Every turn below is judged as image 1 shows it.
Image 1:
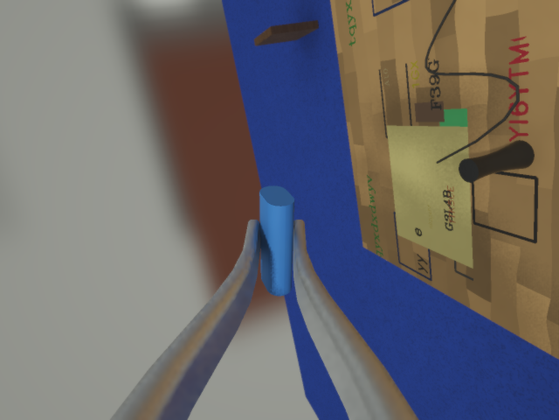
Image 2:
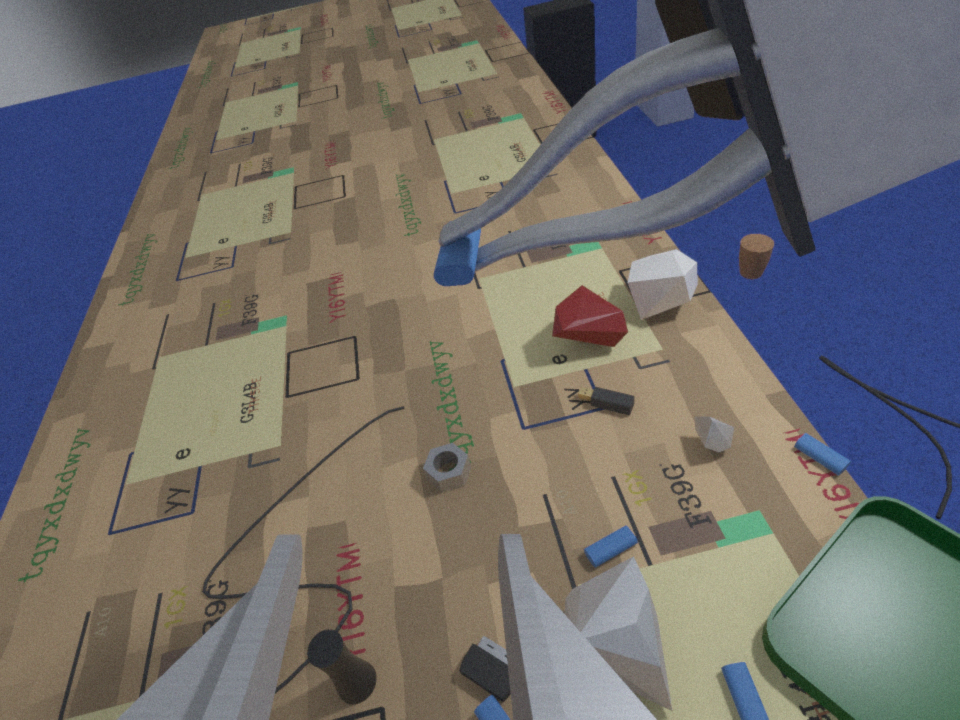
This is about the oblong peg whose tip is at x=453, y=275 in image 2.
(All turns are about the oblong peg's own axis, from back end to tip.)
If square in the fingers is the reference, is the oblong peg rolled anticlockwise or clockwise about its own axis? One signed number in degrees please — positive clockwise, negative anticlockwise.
-23

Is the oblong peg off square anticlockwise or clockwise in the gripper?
Anticlockwise
